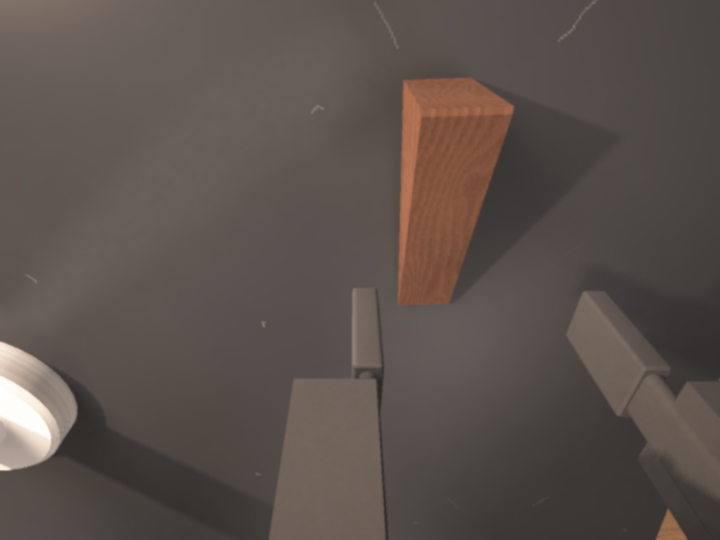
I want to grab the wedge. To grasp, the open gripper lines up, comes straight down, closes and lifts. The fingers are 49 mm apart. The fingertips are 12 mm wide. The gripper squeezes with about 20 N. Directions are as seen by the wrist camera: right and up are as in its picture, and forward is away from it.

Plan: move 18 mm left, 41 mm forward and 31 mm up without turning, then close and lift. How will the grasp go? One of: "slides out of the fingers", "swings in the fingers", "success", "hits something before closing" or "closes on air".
hits something before closing

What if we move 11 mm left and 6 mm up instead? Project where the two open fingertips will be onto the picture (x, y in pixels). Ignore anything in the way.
[329, 286] and [526, 288]

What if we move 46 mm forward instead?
[371, 298] and [508, 300]

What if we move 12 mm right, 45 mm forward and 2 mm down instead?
[405, 303] and [542, 305]

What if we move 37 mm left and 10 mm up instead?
[226, 271] and [424, 274]

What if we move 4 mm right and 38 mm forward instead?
[383, 300] and [527, 301]

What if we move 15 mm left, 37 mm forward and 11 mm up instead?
[326, 267] and [471, 269]

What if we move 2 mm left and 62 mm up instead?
[368, 59] and [565, 64]

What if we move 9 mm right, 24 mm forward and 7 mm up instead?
[402, 279] and [561, 281]
